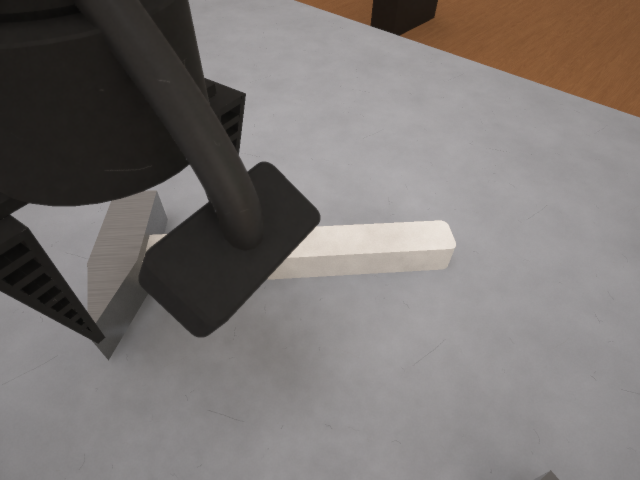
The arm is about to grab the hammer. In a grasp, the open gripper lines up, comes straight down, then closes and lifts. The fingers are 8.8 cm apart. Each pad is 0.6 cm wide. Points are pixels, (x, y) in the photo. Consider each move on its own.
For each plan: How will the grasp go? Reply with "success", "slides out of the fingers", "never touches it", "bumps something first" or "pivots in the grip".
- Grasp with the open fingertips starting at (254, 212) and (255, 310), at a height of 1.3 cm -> pivots in the grip
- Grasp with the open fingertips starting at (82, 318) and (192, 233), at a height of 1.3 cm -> slides out of the fingers
